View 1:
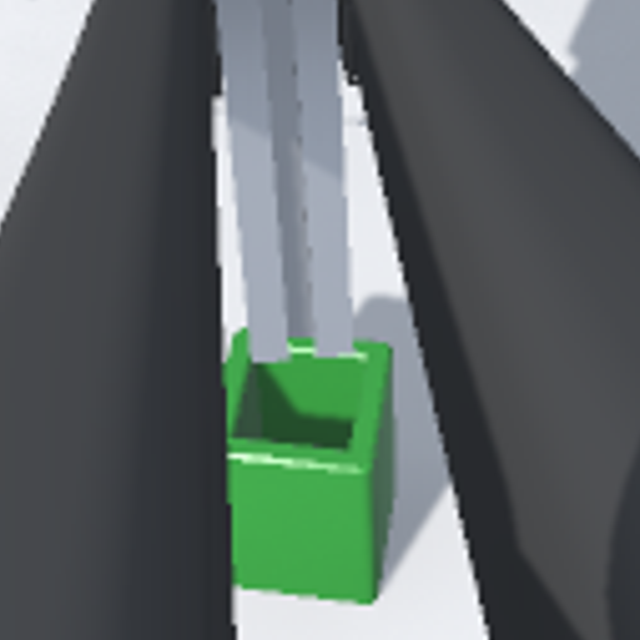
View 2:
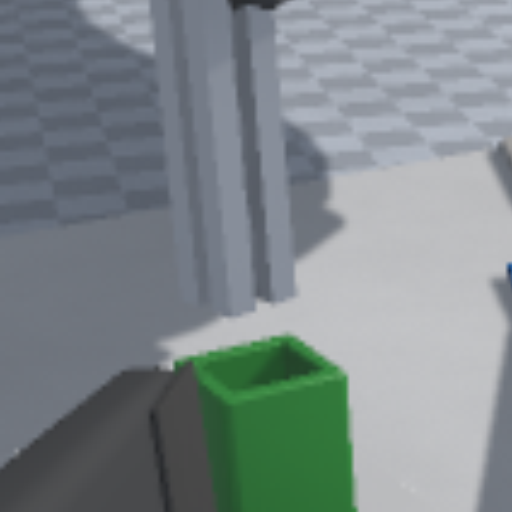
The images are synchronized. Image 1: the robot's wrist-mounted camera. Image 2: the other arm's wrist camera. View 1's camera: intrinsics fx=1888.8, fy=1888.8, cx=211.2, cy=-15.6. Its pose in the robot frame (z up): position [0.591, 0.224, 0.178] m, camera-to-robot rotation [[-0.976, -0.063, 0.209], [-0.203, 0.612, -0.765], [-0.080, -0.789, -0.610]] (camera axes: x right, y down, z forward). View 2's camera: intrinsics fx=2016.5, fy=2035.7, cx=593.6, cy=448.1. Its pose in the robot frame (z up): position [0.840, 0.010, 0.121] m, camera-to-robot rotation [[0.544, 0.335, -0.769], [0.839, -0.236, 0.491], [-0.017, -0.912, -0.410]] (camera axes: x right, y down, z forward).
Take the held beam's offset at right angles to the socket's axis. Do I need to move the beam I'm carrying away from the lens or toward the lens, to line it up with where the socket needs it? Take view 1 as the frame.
I need to move it toward the lens.
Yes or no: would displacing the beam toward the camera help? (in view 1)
Yes
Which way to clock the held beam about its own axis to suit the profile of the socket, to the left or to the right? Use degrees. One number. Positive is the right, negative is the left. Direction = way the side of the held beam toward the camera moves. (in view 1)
-14
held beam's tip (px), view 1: (299, 320)
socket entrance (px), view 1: (300, 395)
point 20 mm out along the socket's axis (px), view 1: (289, 256)
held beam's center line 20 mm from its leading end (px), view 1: (288, 173)
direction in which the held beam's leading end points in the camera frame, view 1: [0.08, 0.79, 0.61]
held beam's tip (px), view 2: (238, 298)
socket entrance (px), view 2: (258, 365)
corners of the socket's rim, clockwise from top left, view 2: (196, 361), (281, 341), (321, 369), (234, 391)
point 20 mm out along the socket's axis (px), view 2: (244, 210)
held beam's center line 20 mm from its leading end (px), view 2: (223, 138)
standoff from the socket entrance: 9 mm
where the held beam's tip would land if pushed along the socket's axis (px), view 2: (245, 368)
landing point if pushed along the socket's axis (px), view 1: (303, 382)
